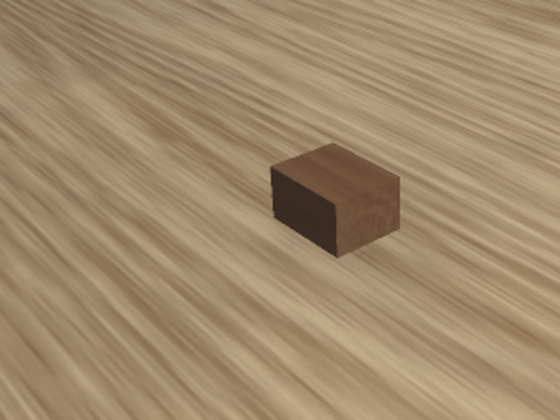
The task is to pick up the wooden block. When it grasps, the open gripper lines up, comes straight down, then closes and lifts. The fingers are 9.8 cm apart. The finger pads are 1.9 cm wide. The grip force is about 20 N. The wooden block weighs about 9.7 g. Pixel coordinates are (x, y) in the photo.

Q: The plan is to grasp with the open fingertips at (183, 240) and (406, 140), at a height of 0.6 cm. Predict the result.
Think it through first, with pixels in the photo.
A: Way in: clear.
The fingers overlap it by 1.3 cm from their tips.
Width at the pads: 2.6 cm
Once gripped, the pads press on it head-on.
Weight: about 9.7 g
Center of mass: (335, 197), 1.4 cm horizontally from the middle of where it's gripped
The pads can hold that.
Answer: It's held firmly, and lifts cleanly.
